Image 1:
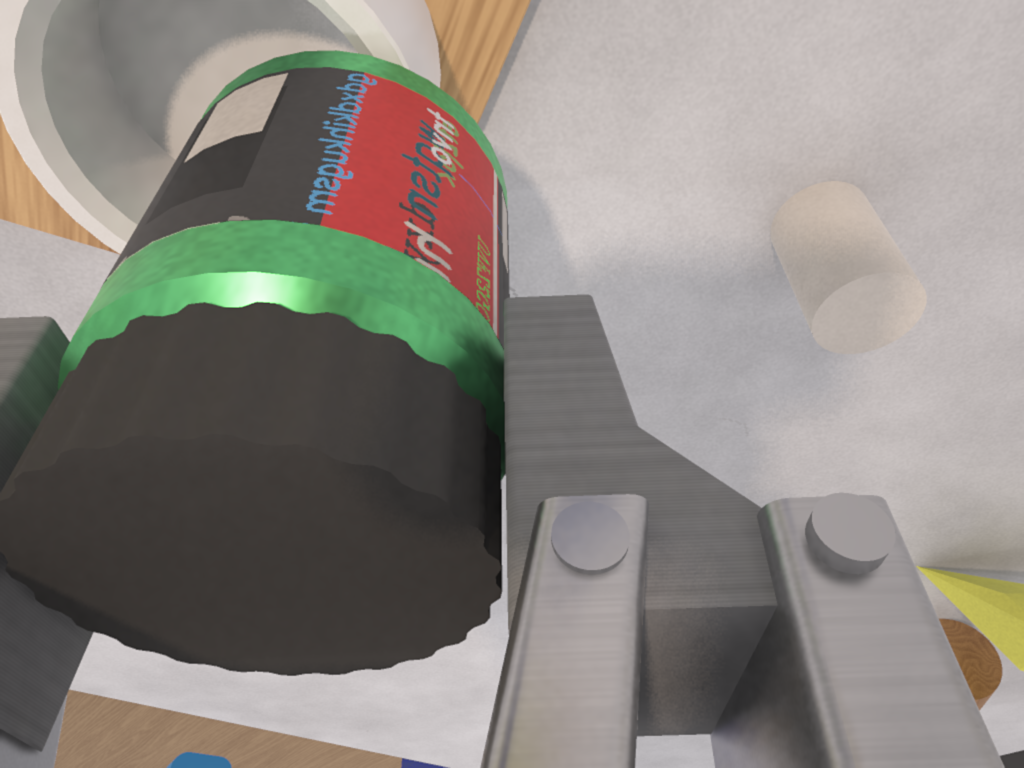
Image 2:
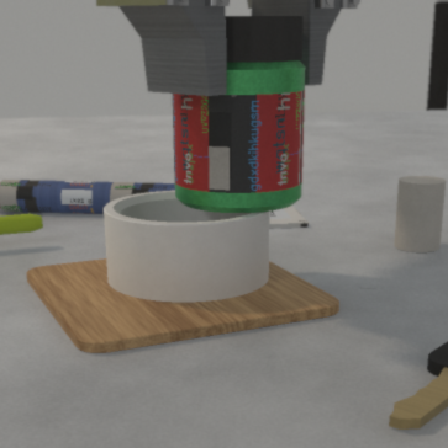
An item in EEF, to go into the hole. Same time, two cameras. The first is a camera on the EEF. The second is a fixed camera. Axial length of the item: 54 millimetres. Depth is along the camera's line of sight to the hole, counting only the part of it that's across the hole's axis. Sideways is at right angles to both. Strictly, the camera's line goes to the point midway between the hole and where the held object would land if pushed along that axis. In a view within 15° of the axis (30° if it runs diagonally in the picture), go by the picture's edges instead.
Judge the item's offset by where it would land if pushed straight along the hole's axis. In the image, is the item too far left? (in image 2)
No
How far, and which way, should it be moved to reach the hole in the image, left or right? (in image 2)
16 mm left
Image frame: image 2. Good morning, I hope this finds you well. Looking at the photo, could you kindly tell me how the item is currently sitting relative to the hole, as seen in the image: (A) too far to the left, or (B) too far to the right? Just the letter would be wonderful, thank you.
B
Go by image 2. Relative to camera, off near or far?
Far
